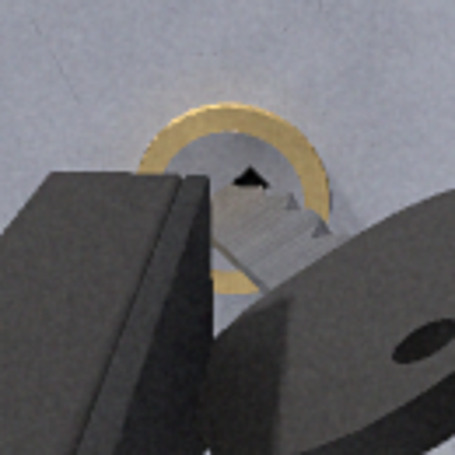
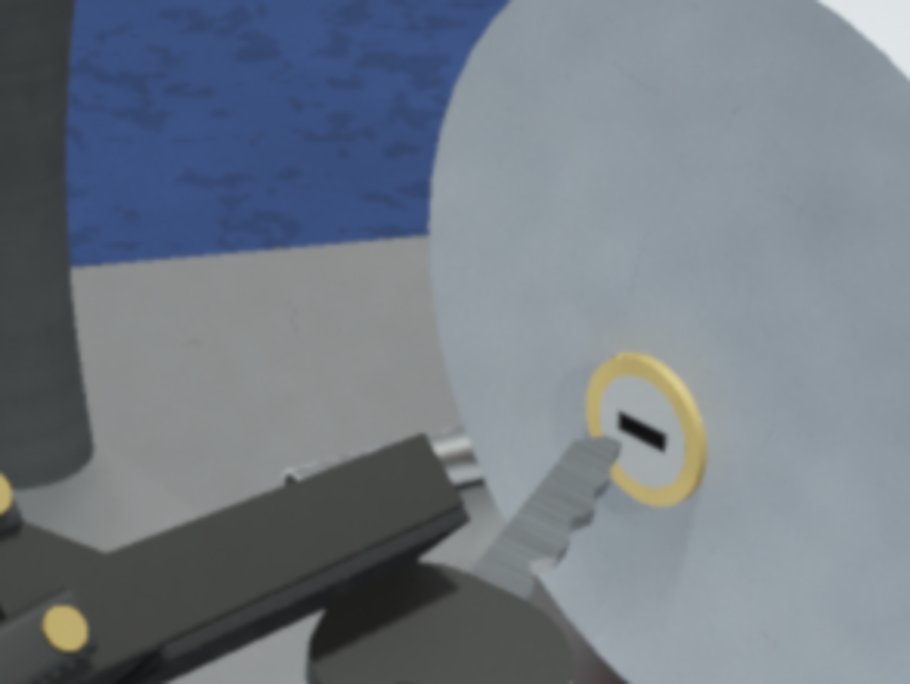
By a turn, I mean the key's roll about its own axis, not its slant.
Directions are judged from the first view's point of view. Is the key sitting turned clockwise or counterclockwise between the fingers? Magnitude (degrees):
30.4° counterclockwise

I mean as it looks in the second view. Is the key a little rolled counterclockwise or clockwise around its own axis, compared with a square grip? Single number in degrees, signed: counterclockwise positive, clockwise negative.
30.4

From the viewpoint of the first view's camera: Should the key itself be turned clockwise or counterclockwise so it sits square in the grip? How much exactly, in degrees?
30.4° clockwise

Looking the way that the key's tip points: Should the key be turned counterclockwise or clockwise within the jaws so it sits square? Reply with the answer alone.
Clockwise
